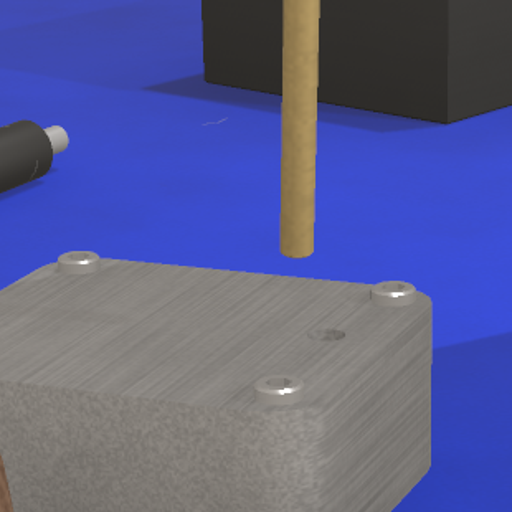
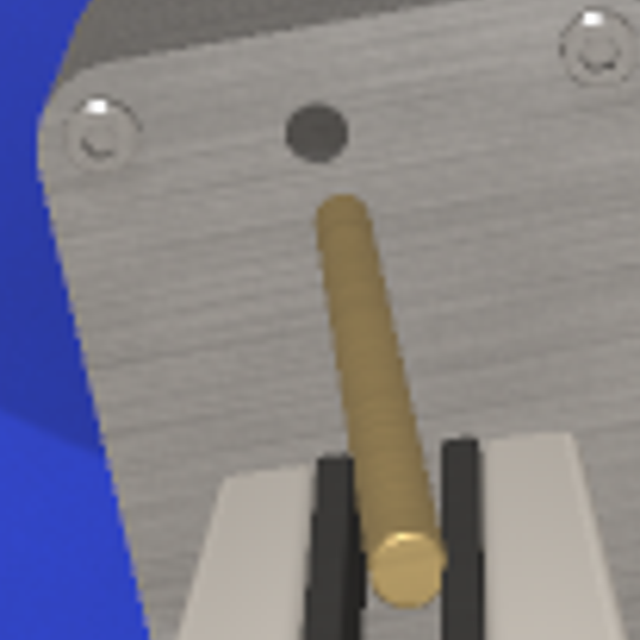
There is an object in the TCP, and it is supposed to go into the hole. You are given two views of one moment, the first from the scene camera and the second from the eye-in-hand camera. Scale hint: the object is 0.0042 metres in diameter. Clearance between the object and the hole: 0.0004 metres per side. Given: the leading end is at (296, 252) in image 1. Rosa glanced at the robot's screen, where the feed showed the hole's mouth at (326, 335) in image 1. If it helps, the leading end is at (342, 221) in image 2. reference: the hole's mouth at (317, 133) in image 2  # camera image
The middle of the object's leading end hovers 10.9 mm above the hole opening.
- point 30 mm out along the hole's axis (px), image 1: (322, 95)
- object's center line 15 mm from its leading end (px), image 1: (298, 136)
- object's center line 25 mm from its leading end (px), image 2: (363, 330)
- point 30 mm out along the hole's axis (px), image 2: (298, 292)
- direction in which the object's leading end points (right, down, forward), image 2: [-0.08, -0.17, 0.98]
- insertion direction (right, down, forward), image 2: [0.01, -0.27, 0.96]
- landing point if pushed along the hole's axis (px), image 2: (347, 166)
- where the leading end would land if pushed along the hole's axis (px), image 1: (298, 336)

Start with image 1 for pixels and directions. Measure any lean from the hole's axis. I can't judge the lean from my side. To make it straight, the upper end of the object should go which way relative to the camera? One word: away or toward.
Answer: away

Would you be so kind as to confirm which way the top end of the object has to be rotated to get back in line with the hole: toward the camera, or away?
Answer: Away

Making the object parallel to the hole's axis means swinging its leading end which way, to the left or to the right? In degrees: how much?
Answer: 2° right

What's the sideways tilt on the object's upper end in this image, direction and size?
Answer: Right, 2°

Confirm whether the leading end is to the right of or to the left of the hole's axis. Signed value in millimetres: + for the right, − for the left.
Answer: -3.5

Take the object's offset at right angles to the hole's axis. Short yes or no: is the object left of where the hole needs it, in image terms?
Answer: Yes

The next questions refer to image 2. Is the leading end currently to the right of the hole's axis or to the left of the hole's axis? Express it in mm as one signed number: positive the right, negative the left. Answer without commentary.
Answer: 2.6
